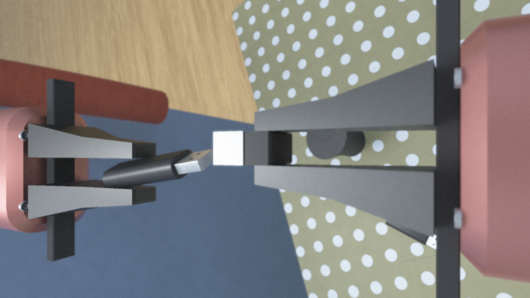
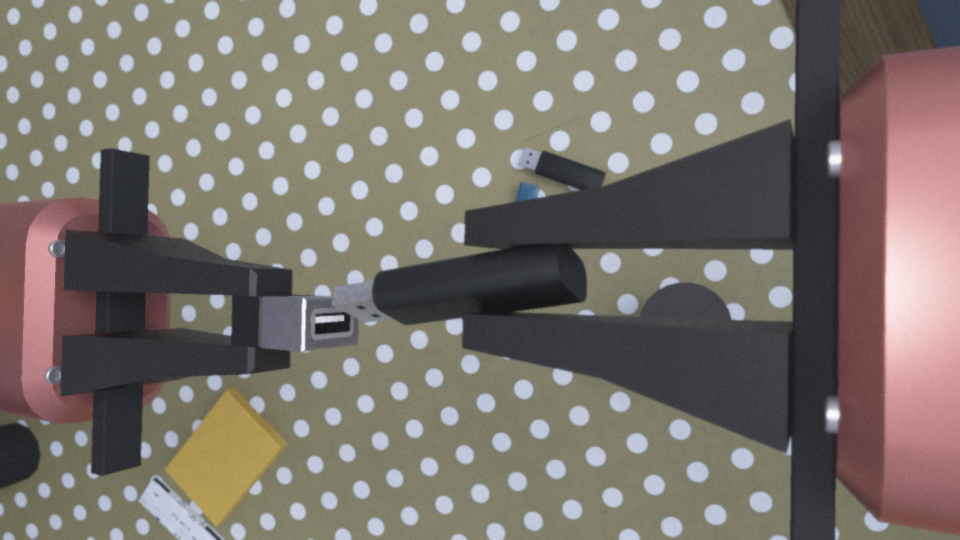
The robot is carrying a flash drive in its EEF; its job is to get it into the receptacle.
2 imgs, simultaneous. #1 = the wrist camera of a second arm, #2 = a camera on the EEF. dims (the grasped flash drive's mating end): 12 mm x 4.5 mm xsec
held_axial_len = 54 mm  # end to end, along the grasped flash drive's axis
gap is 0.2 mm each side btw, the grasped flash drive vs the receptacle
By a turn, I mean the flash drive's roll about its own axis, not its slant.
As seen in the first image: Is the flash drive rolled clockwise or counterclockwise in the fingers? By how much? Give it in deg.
22 deg counterclockwise

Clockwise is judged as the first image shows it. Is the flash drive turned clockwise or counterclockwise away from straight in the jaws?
Counterclockwise
